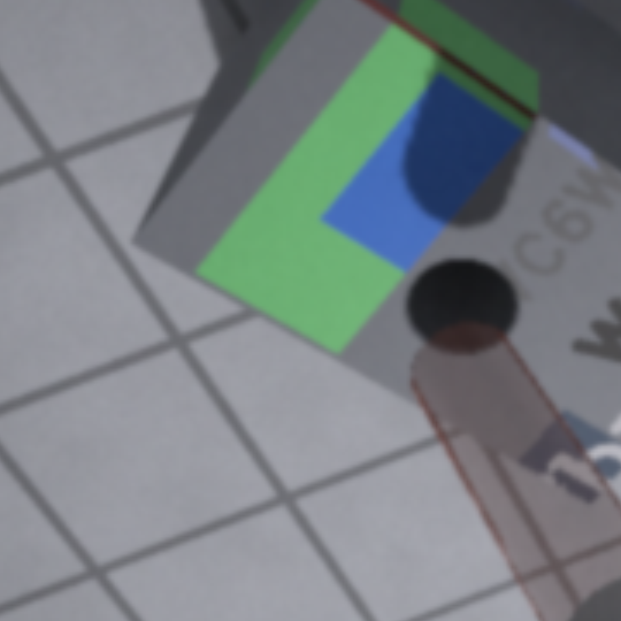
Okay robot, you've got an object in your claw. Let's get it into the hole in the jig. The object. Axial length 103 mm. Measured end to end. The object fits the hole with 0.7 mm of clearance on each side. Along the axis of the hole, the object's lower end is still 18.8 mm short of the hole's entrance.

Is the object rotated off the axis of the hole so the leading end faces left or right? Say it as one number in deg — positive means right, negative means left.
-17.4

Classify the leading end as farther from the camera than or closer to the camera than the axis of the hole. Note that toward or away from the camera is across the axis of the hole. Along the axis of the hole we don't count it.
closer

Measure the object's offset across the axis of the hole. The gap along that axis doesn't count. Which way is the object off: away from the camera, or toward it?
toward

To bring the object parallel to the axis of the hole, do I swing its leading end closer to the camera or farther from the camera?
closer

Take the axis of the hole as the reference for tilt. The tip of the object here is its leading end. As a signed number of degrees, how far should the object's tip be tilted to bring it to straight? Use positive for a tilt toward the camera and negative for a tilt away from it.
+3.6°

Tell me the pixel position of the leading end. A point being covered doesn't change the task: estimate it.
(461, 365)

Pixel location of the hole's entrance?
(462, 306)

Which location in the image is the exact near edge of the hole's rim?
(465, 259)

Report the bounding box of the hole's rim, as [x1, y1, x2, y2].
[407, 259, 517, 352]

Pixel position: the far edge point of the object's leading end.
(459, 407)

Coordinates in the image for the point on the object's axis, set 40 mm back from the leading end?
(583, 561)

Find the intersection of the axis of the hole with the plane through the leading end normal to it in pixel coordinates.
(457, 386)

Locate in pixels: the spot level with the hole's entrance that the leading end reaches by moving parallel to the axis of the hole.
(466, 287)
